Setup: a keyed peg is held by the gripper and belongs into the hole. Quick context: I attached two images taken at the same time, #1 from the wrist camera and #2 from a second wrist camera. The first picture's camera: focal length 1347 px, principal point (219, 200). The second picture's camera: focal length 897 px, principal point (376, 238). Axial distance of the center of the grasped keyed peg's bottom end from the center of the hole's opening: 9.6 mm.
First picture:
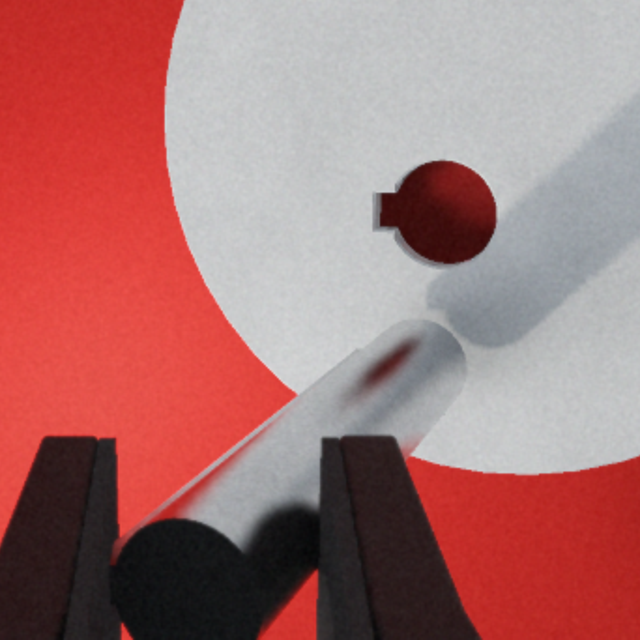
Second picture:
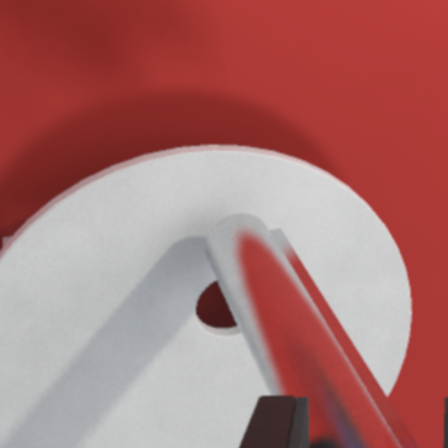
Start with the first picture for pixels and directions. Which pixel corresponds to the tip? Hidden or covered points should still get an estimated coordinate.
(418, 366)
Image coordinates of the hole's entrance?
(442, 214)
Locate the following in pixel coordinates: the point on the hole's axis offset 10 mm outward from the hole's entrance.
(428, 222)
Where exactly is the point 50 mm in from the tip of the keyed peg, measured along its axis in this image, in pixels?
(320, 464)
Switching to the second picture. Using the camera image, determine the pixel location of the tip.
(238, 243)
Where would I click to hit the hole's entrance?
(230, 307)
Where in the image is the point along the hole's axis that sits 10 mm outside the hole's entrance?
(240, 329)
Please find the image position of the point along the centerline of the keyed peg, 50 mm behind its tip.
(307, 375)
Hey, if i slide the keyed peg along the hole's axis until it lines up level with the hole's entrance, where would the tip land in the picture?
(228, 224)
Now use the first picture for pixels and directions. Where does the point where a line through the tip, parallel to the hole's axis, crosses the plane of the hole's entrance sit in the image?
(431, 352)
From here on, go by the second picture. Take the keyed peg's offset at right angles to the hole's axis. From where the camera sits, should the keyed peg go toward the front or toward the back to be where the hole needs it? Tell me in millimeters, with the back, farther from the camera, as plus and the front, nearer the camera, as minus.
+20.9 mm
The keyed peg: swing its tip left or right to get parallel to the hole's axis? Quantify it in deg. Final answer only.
right, 1°
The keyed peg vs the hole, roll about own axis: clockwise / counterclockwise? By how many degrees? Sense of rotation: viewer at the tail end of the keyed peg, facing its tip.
0°
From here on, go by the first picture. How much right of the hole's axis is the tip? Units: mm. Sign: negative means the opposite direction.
-1.2
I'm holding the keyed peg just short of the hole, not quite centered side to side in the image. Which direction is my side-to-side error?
Leftward.
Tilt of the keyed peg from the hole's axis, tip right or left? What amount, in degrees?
right, 1°
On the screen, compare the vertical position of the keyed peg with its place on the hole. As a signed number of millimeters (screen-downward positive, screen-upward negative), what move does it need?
-22.2 mm
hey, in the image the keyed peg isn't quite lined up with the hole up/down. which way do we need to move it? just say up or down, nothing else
up
